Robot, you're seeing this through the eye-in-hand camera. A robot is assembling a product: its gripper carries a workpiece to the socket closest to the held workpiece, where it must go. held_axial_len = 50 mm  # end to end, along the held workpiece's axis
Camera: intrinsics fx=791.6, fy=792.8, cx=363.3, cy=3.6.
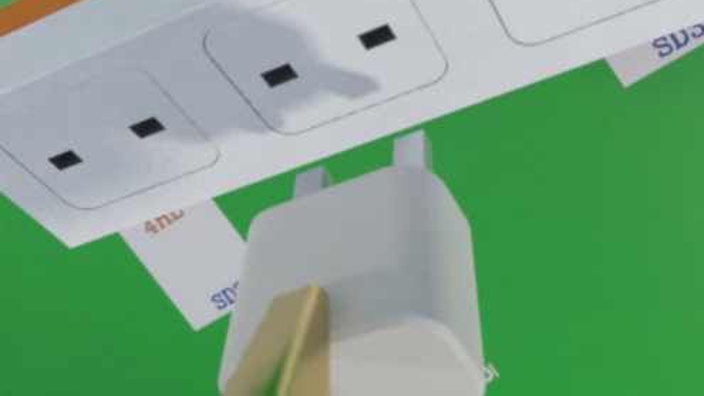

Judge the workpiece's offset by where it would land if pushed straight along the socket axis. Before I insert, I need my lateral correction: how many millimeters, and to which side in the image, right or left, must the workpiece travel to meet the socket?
7 mm, left

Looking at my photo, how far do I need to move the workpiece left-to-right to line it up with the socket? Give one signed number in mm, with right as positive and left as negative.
-7 mm

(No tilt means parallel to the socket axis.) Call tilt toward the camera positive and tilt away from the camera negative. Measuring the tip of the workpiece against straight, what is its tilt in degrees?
-6°

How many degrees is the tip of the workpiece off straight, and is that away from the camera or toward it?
6°, away from the camera

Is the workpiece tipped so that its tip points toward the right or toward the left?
Its tip points toward the right.

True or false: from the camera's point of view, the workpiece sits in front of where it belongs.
False
